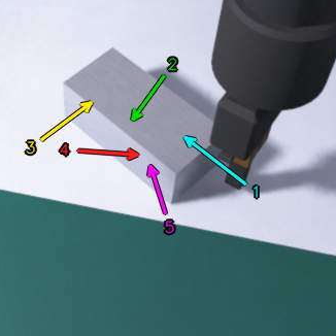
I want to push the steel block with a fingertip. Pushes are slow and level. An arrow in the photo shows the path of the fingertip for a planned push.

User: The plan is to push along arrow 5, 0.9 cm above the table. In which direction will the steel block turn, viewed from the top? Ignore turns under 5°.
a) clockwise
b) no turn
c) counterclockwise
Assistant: c
